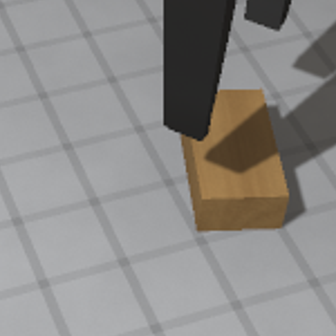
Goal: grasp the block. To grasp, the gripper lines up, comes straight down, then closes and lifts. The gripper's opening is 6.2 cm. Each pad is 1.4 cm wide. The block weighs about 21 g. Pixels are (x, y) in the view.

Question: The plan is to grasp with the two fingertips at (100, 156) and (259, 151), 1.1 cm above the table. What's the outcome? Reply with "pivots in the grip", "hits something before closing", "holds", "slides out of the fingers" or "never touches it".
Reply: hits something before closing
